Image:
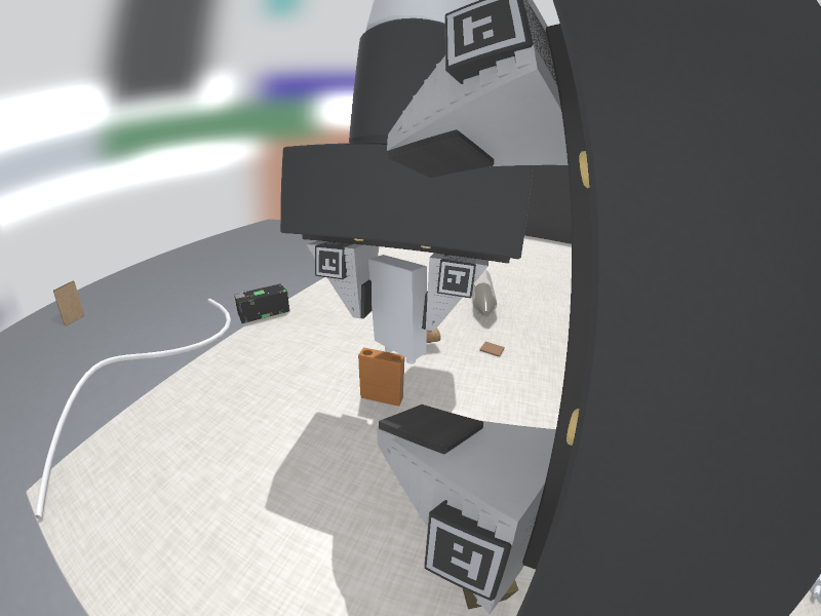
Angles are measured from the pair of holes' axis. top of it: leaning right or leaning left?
left
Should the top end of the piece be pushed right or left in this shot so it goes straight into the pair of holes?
Right.
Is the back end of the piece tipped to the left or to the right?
left
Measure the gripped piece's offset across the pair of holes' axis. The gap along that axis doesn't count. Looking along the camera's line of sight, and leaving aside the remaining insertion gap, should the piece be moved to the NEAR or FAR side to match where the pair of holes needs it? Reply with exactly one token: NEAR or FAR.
FAR
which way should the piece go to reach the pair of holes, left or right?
left
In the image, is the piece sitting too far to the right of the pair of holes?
Yes
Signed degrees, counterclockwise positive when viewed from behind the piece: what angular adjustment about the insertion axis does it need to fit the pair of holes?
+29
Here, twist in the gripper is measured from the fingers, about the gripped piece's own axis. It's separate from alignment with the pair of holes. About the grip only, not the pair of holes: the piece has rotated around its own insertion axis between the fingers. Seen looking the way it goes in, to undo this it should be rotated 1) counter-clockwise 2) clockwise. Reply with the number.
1
